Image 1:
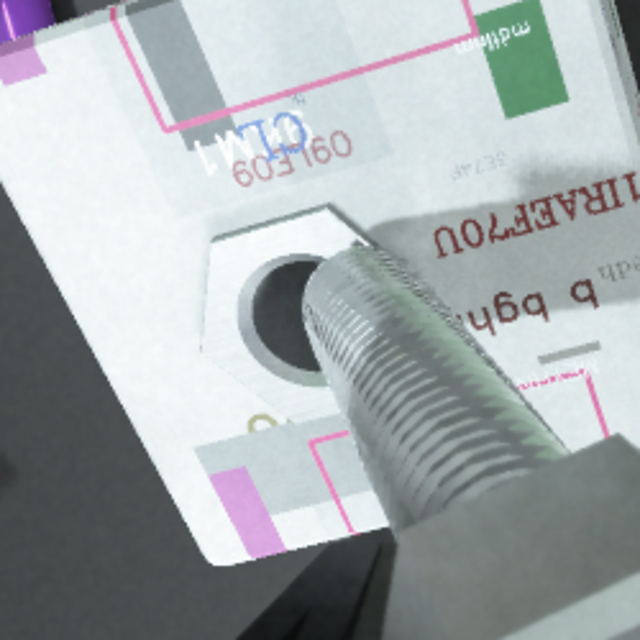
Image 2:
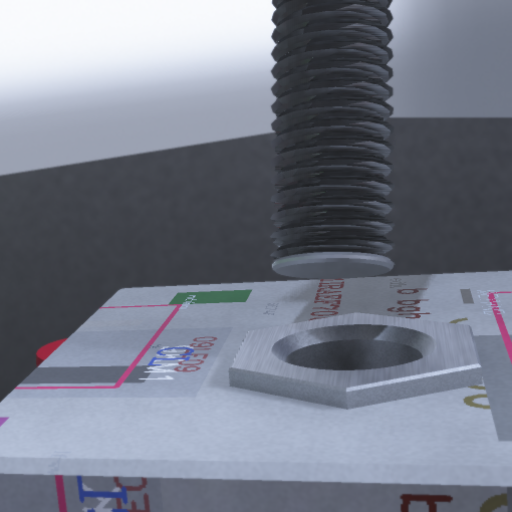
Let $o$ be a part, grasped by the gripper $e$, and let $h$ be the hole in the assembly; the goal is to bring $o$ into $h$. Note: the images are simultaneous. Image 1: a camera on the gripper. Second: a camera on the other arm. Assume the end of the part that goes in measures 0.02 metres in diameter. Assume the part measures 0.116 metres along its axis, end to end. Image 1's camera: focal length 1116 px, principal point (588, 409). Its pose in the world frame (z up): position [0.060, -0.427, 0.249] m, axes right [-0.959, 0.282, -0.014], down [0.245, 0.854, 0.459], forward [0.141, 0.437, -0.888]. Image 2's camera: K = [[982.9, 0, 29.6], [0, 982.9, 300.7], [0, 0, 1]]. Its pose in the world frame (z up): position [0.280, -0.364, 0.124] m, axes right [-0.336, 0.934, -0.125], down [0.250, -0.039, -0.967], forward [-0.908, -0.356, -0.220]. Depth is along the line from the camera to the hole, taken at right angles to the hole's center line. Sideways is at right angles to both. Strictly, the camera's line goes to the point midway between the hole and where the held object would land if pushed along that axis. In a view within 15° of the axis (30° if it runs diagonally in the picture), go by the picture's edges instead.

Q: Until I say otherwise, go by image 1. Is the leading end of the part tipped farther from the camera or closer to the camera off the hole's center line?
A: Farther
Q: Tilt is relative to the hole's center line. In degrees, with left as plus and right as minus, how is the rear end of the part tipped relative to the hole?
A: -15°
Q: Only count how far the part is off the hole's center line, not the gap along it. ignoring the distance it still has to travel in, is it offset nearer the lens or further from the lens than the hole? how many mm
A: nearer the lens, 11.9 mm
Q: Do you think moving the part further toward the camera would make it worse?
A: Yes
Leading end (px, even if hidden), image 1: (364, 305)
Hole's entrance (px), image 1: (309, 322)
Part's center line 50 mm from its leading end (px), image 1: (438, 423)
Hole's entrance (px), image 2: (352, 345)
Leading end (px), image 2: (331, 270)
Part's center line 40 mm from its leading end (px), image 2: (331, 38)
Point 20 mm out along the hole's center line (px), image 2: (345, 217)
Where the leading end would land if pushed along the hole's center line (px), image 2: (334, 323)
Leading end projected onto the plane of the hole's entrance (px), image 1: (374, 284)
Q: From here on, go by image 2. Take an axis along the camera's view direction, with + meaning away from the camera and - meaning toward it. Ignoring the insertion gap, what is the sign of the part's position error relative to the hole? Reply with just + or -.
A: +
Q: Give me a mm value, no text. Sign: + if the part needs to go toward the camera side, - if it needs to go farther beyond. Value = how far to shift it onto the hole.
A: 13.2
